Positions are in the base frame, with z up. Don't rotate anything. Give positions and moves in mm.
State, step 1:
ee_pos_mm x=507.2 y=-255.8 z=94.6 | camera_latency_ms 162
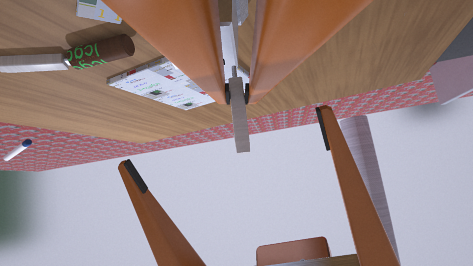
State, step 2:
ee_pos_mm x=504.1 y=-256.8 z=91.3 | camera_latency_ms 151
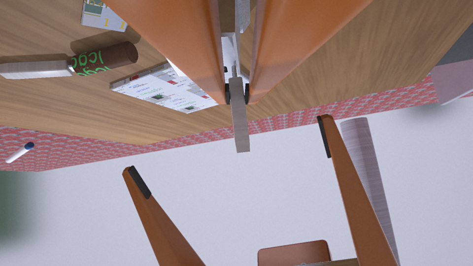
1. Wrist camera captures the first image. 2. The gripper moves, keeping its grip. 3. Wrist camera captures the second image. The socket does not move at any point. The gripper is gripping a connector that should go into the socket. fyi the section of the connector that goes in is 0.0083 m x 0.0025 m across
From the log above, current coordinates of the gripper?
x=504.1 y=-256.8 z=91.3
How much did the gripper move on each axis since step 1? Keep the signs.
x=-3.1 y=-1.0 z=-3.3
